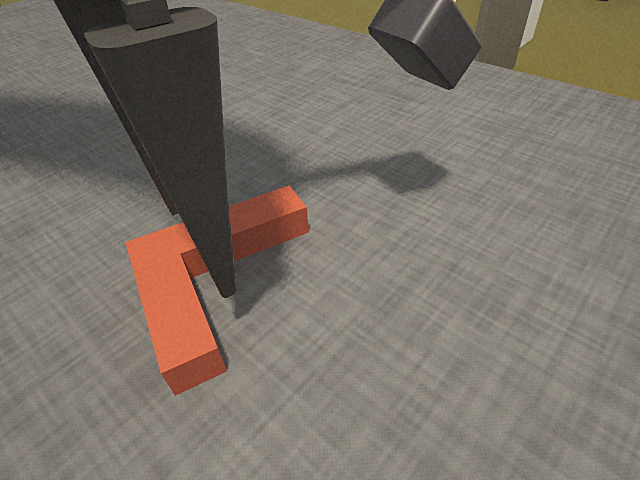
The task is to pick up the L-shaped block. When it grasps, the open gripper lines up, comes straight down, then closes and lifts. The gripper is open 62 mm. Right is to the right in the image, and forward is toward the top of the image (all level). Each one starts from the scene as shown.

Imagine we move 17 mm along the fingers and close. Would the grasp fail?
No.

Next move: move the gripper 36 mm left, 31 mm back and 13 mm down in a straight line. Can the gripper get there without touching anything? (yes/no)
no

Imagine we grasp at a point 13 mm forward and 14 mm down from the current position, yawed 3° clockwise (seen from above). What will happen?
It's held firmly, and lifts cleanly.

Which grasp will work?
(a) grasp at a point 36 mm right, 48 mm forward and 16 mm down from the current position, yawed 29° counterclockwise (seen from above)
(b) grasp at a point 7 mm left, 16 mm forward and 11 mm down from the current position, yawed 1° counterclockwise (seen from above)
(b)

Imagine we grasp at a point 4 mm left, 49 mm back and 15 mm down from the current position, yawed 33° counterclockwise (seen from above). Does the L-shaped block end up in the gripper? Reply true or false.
false

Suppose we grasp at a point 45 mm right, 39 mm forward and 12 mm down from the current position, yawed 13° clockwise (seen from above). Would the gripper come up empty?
No.

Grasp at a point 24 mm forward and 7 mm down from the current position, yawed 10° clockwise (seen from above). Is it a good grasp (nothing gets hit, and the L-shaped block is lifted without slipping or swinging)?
Yes.

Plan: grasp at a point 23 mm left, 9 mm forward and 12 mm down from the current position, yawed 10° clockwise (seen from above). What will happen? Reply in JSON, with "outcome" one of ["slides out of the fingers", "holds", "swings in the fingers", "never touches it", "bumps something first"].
{"outcome": "bumps something first"}

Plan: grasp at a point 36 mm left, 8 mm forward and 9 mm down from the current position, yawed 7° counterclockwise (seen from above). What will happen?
A finger hits the L-shaped block on the way in.

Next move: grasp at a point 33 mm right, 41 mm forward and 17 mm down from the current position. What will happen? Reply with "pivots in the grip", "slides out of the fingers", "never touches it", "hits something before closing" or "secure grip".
secure grip
